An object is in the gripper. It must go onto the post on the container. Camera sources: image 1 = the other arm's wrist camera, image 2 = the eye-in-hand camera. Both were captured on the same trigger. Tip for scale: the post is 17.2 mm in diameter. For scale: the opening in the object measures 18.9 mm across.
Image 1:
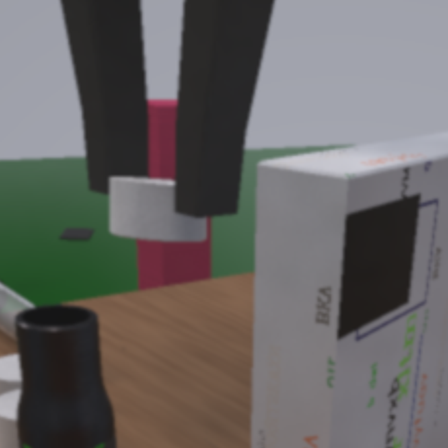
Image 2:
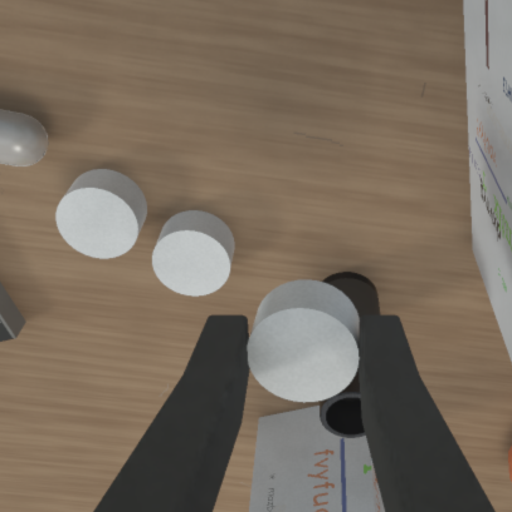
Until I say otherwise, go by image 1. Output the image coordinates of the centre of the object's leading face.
(158, 235)
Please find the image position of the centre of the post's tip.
(56, 315)
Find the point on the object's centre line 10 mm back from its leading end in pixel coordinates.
(159, 193)
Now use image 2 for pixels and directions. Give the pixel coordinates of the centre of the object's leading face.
(307, 325)
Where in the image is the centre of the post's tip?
(351, 416)
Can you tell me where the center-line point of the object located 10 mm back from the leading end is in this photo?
(303, 349)
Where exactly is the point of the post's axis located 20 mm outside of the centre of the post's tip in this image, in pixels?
(354, 475)
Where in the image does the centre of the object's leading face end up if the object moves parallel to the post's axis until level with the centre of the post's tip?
(308, 299)
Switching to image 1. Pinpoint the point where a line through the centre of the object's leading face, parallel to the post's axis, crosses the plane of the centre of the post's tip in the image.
(159, 275)
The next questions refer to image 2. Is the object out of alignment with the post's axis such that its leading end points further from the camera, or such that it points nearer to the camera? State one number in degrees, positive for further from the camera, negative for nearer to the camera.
7
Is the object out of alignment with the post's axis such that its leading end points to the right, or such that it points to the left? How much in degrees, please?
Right, 4°
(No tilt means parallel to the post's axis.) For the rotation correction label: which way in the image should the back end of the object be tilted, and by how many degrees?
Right, 4°
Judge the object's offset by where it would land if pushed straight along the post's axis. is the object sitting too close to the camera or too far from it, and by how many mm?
too close to the camera, 39 mm
